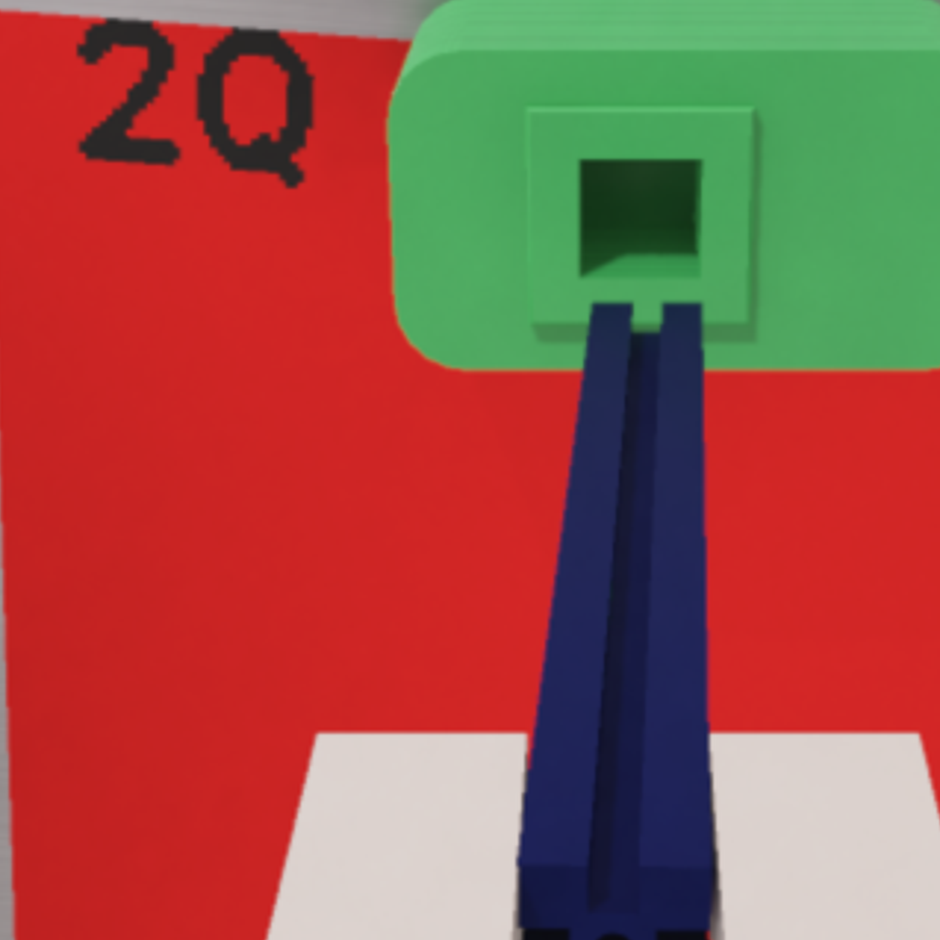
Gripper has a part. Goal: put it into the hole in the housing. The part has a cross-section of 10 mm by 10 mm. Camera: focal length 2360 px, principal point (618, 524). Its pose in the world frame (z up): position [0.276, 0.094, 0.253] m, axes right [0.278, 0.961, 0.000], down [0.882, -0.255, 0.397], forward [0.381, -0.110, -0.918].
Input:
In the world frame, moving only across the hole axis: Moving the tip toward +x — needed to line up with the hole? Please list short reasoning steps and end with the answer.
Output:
Move to the right ≈ -0.2 mm, along [0.24, 0.97, 0.00]
Move further from the camera ≈ -6.8 mm, along [0.97, -0.24, 0.00]
x: -0.2 × 0.24 + -6.8 × 0.97 = -6.6 mm
Answer: No
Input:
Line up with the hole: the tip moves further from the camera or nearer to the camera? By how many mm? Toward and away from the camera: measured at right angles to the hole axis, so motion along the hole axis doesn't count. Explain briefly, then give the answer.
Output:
Tip at (646, 354), hole at (640, 219)
Gap along the axis ≈ 20.6 mm
Pushed straight in, it lands at (644, 286)
Its miss has a component of 66.6 px further from the camera
Scale that way ≈ 9.8 px/mm
Offset = 66.6 / 9.8 = 6.8 mm
Answer: Nearer, 6.8 mm
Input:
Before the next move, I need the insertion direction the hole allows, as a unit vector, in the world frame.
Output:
[0.00, 0.00, -1.00]
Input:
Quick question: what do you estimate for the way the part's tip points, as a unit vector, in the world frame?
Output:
[0.03, 0.02, -1.00]
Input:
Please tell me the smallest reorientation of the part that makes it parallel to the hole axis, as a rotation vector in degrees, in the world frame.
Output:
[-1, 2, 0]
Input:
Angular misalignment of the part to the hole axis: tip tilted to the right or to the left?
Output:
Right
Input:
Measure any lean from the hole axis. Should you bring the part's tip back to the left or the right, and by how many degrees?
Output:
The left, 2°
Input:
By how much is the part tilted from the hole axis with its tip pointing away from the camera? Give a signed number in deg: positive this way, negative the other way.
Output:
1
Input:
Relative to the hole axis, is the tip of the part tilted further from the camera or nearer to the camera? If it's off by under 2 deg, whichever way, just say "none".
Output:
none
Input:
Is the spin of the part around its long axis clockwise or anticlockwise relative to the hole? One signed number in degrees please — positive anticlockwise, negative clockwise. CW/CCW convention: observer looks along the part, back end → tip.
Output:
0
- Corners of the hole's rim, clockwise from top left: (578, 159), (702, 159), (700, 278), (579, 278)
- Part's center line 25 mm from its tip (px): (641, 449)
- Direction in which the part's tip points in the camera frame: [0.03, -0.37, 0.93]
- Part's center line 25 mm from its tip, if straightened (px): (650, 456)
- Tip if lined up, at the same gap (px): (642, 283)
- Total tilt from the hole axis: 2 deg
